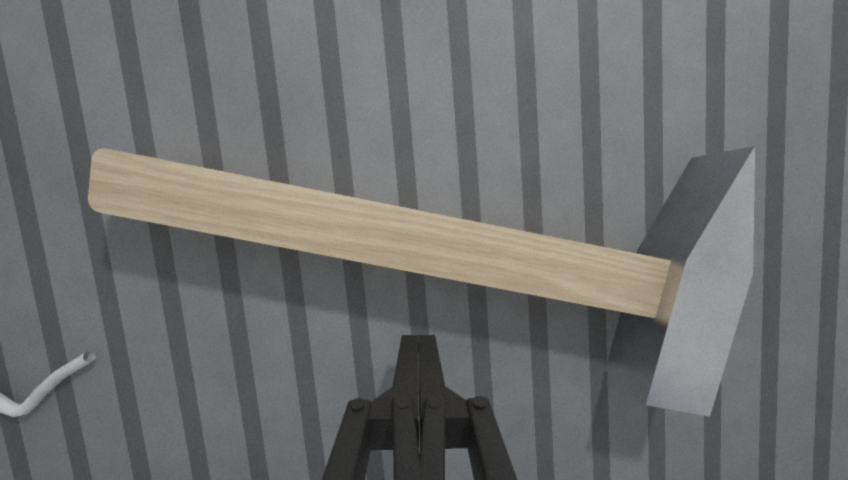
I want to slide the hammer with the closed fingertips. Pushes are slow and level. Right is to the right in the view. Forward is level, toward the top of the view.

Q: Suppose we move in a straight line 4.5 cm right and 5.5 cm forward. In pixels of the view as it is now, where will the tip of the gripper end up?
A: (517, 229)

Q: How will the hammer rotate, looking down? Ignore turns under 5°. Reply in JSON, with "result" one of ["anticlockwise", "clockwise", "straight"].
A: {"result": "clockwise"}

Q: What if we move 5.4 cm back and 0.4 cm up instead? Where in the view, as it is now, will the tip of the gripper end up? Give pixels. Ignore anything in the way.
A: (418, 460)

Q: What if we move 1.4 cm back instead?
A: (418, 376)

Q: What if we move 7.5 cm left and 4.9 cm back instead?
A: (261, 447)

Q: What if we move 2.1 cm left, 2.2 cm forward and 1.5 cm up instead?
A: (367, 311)

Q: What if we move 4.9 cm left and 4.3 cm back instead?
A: (315, 435)
